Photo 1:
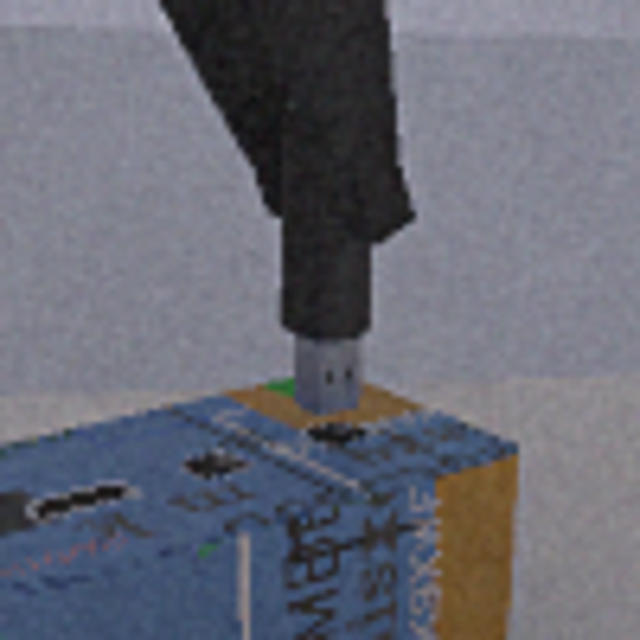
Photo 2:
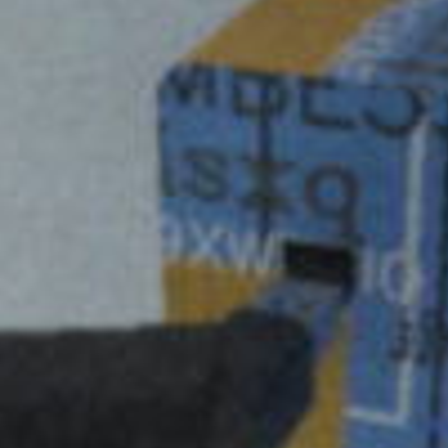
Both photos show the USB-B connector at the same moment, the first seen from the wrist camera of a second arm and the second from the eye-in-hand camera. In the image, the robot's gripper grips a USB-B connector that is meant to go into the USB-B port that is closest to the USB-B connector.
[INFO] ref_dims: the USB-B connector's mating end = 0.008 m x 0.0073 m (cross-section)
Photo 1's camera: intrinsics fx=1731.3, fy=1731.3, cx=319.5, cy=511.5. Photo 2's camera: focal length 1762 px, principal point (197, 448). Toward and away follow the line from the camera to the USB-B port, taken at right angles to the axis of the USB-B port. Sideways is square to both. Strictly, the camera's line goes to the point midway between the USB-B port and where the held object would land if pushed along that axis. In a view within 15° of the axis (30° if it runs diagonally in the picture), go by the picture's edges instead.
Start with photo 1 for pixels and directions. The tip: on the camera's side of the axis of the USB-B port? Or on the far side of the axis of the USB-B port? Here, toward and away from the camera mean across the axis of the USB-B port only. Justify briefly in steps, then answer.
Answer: Photo 1: tip at (323, 406), USB-B port at (336, 433)
Photo 2: tip at (308, 311), USB-B port at (317, 275)
Let g be the gap along the axis, d the offset away from photo 1's camera, and s the offset to the right in photo 1
s ≈ -1.9 mm
In photo 1 it looks 4.0 mm out along the axis: 0.94 g + 0.35 d = 4.0
In photo 2 it looks 3.7 mm out along the axis: 0.53 g + 0.84 d - 0.08 s = 3.7
Solving: g = 3.5 mm, d = 2.0 mm
Answer: Far side
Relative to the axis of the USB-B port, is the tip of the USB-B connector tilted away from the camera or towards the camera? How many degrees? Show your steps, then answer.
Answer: If it were straight, the USB-B connector would be seen about 71° from end-on
It's seen about 71° from end-on
Its rear end leans 71 - 71 = 0°
Answer: 0°
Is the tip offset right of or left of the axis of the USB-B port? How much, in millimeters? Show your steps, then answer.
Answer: Tip at (323, 406), USB-B port at (336, 433)
Gap along the axis ≈ 3.6 mm
Pushed straight in, it lands at (323, 428)
Its miss has a component of 12.4 px left
Scale that way ≈ 6.59 px/mm
Offset = 12.4 / 6.59 = 1.9 mm
Answer: 1.9 mm left
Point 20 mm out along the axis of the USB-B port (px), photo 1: (337, 305)
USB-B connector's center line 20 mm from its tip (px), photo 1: (325, 277)
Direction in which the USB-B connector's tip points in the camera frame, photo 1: [-0.01, 0.92, 0.38]
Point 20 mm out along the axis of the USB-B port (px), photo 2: (253, 357)
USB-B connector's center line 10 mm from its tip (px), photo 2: (276, 352)
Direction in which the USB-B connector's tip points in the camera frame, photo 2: [0.39, -0.50, 0.77]
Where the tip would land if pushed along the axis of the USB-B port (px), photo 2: (319, 297)
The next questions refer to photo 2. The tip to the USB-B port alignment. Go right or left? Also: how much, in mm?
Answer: 1.7 mm left
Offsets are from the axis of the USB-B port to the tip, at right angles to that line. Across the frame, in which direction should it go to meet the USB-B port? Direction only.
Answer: left
